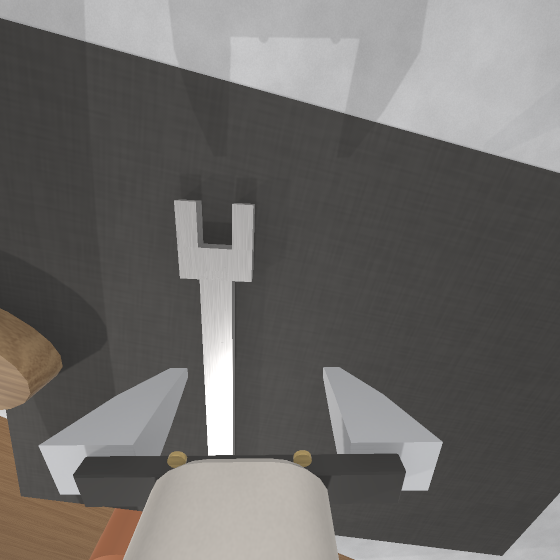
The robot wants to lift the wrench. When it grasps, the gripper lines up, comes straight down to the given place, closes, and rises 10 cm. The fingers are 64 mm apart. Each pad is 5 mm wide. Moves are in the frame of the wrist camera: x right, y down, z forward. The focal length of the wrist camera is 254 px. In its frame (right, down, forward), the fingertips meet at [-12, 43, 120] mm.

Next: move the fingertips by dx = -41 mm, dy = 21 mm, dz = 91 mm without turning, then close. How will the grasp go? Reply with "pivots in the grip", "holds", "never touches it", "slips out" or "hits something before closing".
holds

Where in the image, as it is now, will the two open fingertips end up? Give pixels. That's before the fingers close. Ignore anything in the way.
[177, 356] and [255, 356]

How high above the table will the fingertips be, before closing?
4 mm

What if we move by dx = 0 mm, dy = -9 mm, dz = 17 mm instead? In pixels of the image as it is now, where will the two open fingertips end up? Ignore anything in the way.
[199, 343] and [317, 342]

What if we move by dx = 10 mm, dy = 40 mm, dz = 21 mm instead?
[218, 430] and [333, 429]

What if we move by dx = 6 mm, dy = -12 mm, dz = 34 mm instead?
[218, 332] and [324, 331]

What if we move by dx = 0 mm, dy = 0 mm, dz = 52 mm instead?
[216, 343] and [310, 343]
